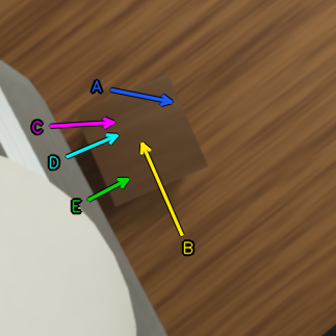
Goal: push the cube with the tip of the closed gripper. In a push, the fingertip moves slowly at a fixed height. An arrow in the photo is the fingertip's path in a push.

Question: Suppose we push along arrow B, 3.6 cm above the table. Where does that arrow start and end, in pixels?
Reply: From (181, 234) to (142, 143)

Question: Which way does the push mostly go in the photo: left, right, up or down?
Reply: up

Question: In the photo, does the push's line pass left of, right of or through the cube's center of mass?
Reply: Through it

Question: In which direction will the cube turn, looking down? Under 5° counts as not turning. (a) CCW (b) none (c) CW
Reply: b
